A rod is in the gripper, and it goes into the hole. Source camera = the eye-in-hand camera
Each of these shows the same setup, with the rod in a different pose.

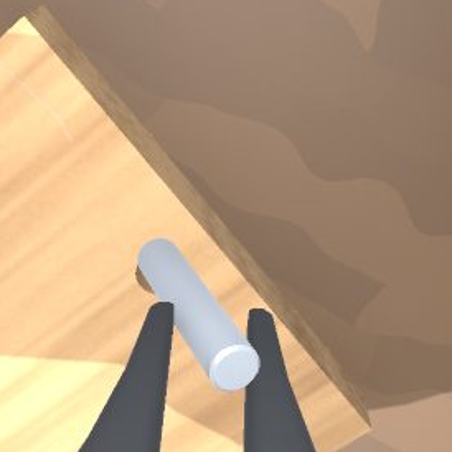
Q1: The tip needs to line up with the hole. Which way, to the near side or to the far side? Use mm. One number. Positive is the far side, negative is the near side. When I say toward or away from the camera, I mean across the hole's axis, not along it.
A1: 3
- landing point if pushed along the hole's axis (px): (157, 254)
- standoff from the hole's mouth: 1 mm

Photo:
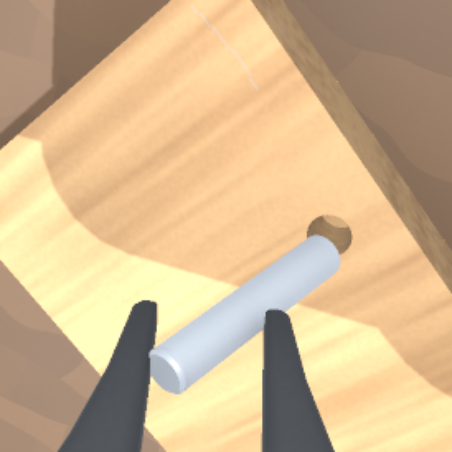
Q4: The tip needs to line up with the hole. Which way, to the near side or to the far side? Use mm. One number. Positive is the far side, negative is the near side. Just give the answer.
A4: -1
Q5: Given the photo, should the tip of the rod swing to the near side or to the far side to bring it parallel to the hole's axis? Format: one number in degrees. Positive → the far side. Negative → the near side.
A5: 14
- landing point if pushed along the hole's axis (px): (328, 243)
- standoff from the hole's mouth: 4 mm

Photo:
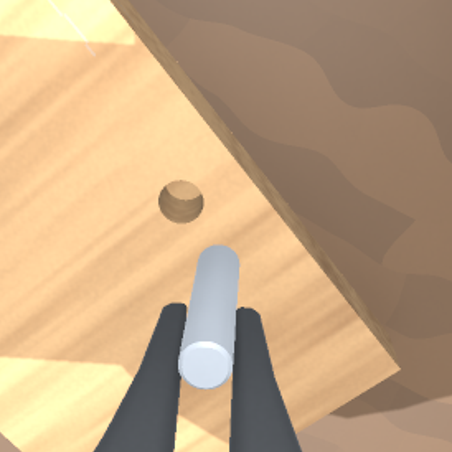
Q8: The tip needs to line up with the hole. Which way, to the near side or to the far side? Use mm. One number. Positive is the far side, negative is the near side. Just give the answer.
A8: -8
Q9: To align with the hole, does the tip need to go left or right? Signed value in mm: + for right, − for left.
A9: -7
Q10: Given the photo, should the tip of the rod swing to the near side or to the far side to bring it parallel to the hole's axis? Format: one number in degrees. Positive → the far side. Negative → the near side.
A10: -2
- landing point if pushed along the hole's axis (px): (218, 261)
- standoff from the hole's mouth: 1 mm

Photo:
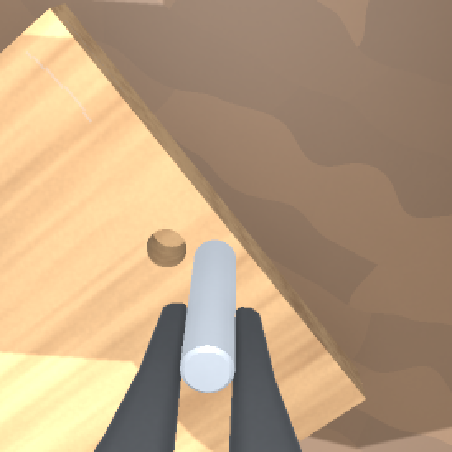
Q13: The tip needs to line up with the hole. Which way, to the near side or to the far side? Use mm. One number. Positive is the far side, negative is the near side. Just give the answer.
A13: 4
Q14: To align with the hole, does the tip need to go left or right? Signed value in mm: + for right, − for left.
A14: -8
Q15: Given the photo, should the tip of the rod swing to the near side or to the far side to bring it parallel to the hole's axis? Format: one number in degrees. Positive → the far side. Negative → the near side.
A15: 4
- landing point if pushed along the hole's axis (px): (216, 233)
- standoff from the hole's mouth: 12 mm

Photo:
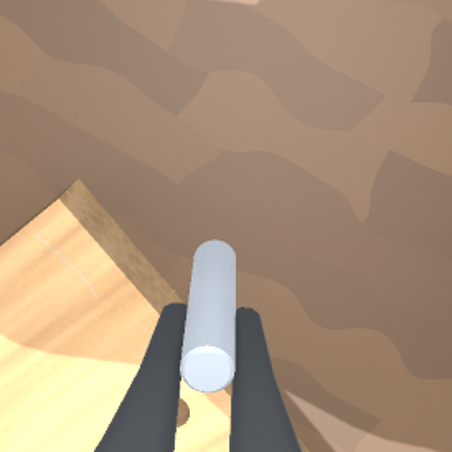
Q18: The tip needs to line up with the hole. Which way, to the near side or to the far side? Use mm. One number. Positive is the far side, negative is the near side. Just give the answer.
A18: 30
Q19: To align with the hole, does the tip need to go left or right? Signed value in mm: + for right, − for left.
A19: 0
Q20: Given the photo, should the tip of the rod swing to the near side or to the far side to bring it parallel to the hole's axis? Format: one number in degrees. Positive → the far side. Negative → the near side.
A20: 2
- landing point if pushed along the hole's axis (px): (217, 251)
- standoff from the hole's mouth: 3 mm

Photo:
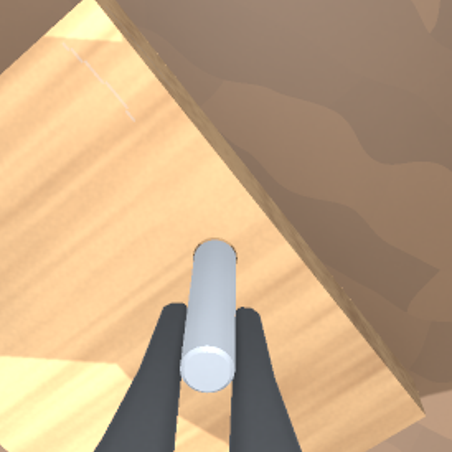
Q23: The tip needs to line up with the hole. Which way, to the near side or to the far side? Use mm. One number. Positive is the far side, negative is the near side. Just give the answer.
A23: 0
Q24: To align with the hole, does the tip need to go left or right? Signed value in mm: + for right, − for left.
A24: 0
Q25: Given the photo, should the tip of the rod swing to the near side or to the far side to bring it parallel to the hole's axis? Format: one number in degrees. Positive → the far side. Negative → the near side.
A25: 0
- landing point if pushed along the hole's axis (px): (215, 258)
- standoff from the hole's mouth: 0 mm

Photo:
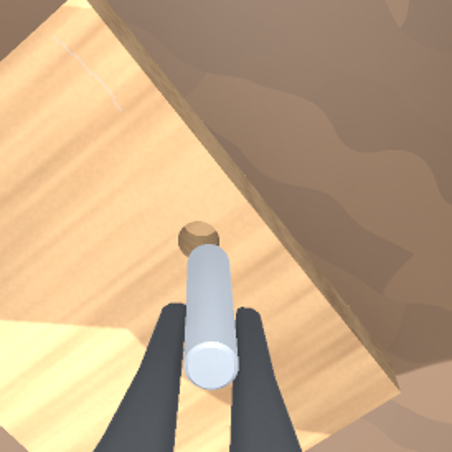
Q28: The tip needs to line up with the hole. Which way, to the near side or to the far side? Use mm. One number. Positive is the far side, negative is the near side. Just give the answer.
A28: 0
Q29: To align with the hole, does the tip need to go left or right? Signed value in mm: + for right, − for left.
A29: -2
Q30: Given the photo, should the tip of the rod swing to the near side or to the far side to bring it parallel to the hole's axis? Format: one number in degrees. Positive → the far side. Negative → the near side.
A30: -2
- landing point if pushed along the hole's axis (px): (210, 243)
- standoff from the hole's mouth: 8 mm

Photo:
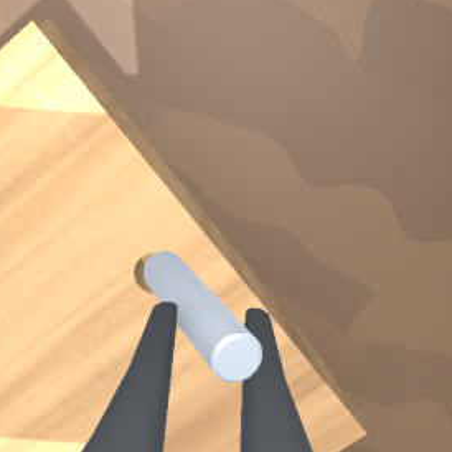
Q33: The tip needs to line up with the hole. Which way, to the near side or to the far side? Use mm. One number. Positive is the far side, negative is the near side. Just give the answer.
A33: 2
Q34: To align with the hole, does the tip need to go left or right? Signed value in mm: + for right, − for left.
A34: -1
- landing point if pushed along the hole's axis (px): (165, 261)
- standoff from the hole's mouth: 5 mm
